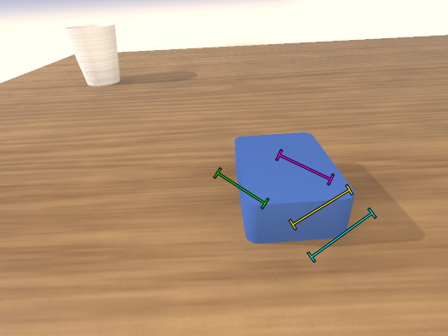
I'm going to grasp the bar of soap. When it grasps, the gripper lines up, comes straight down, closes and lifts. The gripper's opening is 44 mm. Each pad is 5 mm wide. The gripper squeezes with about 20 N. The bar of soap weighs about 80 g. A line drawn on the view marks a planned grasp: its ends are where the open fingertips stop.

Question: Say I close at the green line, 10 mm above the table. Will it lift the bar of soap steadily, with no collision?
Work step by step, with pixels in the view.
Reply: Open fingertips: (217, 173) and (265, 203)
Way in: a finger hits the bar of soap at (264, 185).
Answer: No.
